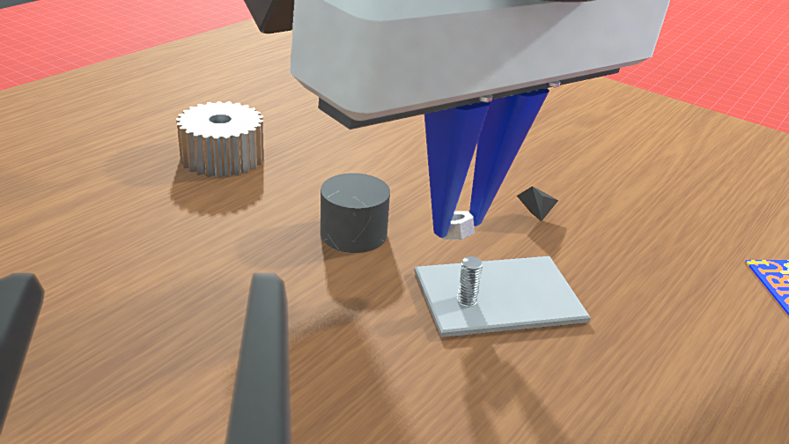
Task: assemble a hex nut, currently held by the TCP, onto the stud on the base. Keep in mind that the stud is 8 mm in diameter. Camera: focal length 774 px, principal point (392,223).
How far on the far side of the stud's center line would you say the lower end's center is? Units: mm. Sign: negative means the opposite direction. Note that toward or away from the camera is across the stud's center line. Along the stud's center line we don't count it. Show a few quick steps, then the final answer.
Lower end at (456,233), stud at (472,262)
Gap along the axis ≈ 3.7 mm
Pushed straight on, it lands at (454,241)
Its miss has a component of 17.7 px further from the camera
Scale that way ≈ 1.47 px/mm
Offset = 17.7 / 1.47 = 12.0 mm
Answer: 12.0

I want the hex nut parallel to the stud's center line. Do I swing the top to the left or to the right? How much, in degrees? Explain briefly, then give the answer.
Lower end at (456,233)
10 mm back along its center line: (453,209)
If it were straight, that would be at (458,211)
The difference has a component of 5.8 px to the left
At about 2.64 px/mm, that's 5.8 / 2.64 = 2.2 mm
Its top leans asin(2.2 / 10) = 13° that way, so its lower end points to the right
Answer: 13 degrees right

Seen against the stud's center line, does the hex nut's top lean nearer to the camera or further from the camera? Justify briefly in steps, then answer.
If it were straight, the hex nut would be seen about 57° from end-on
It's seen about 69° from end-on
Its top leans 69 - 57 = 12° further from the camera, so its lower end points nearer to the camera
Answer: further

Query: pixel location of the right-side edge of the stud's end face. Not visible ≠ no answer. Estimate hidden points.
(482,263)

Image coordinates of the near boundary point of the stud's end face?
(471,267)

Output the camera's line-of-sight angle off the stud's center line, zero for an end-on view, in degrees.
55

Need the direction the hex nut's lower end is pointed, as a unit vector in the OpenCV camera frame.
[0.13, 0.94, 0.33]
